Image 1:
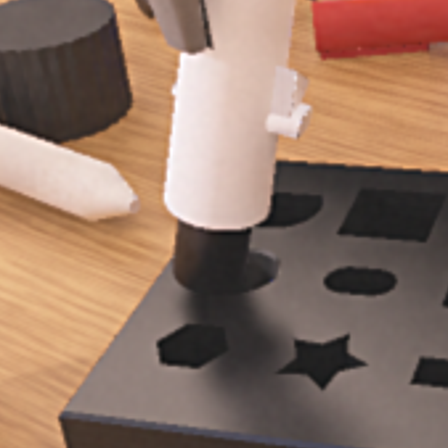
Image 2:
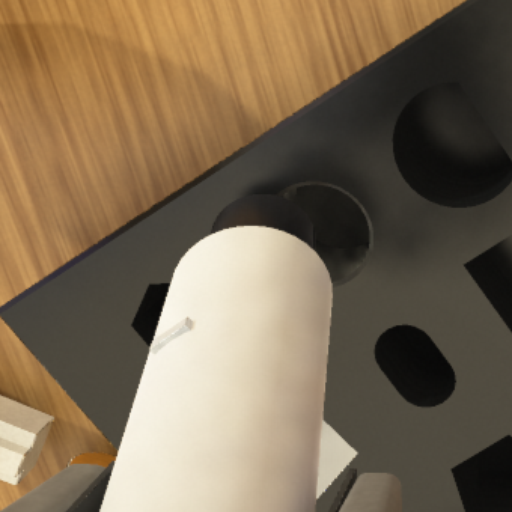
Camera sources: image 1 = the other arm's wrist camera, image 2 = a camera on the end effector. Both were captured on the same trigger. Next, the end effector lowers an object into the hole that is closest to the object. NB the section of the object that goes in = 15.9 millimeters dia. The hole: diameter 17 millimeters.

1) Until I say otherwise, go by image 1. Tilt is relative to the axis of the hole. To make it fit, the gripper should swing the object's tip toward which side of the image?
Right
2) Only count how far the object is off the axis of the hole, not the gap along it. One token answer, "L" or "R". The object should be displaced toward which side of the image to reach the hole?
R
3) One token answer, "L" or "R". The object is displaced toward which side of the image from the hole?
L
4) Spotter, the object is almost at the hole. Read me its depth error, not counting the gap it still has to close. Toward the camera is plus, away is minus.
+3.5 mm
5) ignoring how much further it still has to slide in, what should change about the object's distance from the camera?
make it farther
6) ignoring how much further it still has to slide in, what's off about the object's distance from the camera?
it's too close
